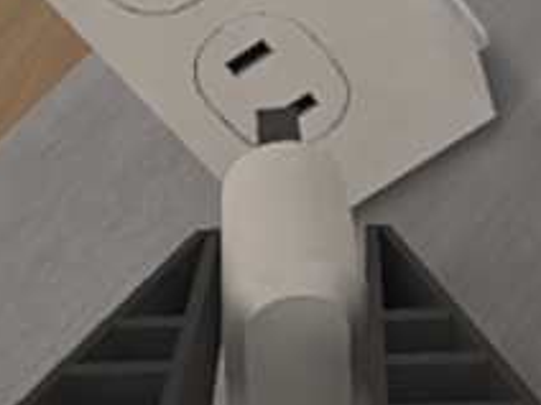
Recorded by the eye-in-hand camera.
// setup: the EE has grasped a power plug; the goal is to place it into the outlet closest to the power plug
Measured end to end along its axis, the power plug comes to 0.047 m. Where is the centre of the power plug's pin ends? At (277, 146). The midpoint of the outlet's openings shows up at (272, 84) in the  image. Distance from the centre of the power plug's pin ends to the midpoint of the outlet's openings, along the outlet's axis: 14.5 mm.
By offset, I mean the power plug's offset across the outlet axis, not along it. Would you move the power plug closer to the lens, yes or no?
Yes
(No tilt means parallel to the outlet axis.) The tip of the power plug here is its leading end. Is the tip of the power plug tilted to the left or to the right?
The tip is tilted to the left.
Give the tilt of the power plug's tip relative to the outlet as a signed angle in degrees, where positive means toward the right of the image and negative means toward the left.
-4°
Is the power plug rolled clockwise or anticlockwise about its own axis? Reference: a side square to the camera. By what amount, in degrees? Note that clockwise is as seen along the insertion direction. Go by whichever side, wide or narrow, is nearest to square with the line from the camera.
Clockwise, 2°
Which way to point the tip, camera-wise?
Toward the camera.
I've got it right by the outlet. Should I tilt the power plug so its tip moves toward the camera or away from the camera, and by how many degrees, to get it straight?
Tip toward the camera, 3°
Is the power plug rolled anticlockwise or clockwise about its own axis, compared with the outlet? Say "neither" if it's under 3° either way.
Clockwise
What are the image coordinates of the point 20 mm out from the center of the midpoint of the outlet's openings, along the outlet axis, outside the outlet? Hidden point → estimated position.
(268, 159)
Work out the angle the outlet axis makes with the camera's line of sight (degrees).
33°
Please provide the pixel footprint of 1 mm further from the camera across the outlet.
5.2
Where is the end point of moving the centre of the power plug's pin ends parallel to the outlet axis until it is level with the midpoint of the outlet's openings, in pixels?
(280, 93)
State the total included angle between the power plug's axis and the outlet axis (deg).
5°
